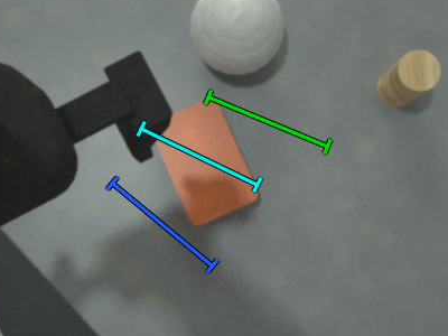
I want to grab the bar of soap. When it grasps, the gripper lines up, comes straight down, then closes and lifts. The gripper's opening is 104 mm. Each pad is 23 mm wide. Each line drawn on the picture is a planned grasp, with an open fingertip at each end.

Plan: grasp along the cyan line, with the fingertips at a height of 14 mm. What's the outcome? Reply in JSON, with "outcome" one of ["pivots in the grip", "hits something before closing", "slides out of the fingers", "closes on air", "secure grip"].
{"outcome": "hits something before closing"}
